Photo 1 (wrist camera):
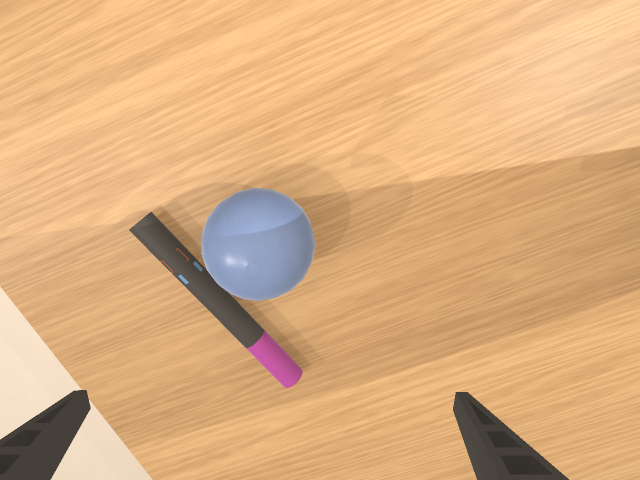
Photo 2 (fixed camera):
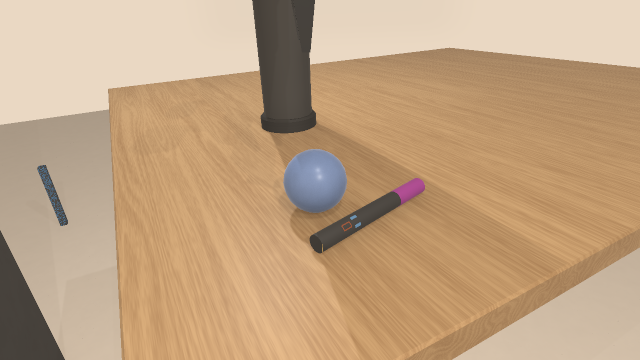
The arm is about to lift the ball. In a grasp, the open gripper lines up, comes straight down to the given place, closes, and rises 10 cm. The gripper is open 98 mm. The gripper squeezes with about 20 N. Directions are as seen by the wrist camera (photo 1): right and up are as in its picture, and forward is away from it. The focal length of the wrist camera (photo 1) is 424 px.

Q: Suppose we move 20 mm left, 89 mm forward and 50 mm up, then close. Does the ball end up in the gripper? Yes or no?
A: No

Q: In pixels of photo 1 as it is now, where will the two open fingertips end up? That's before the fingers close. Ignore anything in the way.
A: [149, 225] and [354, 227]

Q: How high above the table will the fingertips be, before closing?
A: 47 mm

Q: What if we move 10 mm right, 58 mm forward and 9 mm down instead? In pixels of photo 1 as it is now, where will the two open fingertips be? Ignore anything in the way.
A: [192, 367] and [433, 368]

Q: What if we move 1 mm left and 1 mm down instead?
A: [83, 401] and [449, 403]

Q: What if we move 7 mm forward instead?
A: [102, 389] and [446, 391]

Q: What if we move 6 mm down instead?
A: [88, 420] and [454, 421]
